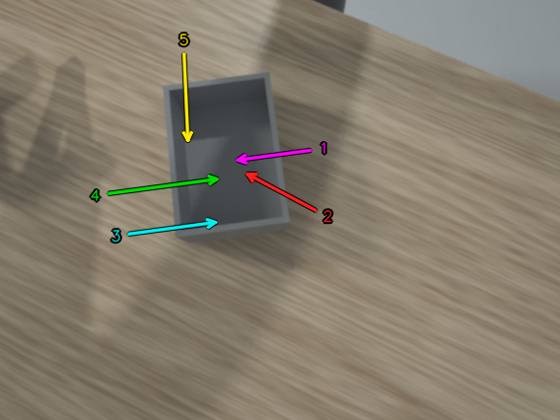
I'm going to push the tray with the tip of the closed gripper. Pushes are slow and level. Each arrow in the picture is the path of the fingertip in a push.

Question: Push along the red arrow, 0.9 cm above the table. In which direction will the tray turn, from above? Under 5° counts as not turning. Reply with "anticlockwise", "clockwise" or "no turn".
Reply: clockwise
